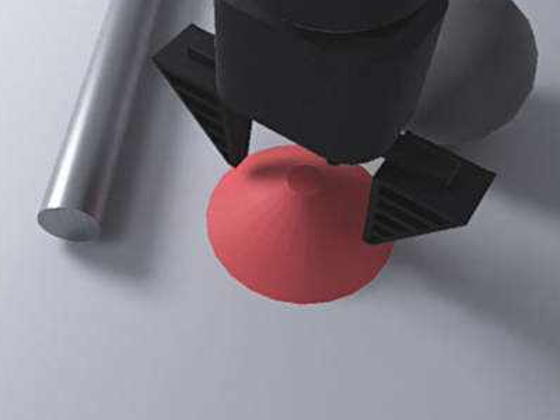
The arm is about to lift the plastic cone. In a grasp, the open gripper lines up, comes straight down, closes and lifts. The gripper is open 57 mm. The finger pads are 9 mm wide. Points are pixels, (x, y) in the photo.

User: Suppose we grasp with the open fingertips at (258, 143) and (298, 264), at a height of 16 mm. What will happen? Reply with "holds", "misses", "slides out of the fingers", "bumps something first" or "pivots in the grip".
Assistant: slides out of the fingers
